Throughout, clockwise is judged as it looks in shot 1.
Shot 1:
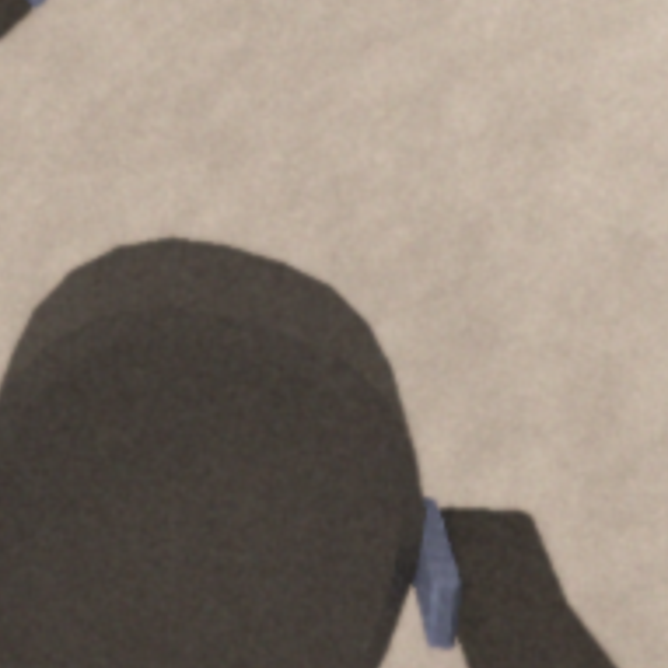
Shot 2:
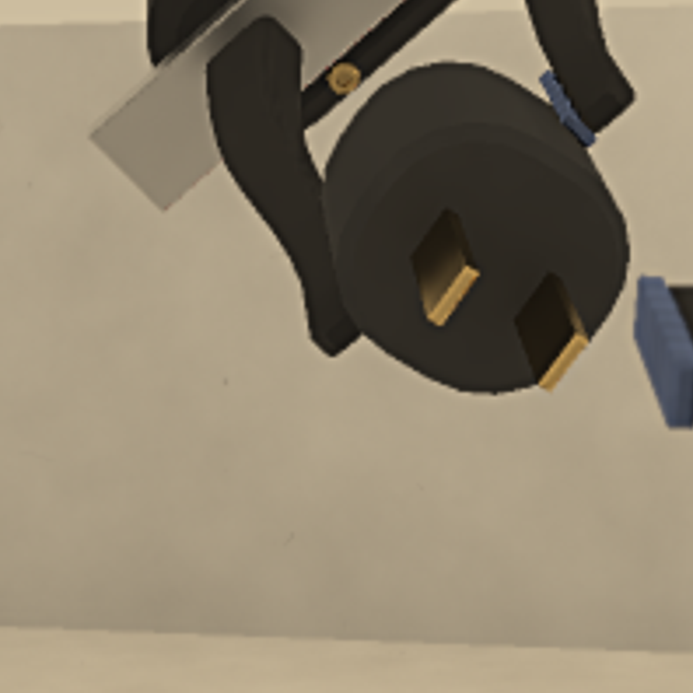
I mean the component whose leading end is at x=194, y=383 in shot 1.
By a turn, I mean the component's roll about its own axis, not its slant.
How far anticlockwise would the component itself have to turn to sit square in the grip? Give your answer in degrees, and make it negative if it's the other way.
14
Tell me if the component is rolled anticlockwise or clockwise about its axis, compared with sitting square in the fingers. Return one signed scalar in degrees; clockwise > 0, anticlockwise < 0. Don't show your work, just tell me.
14
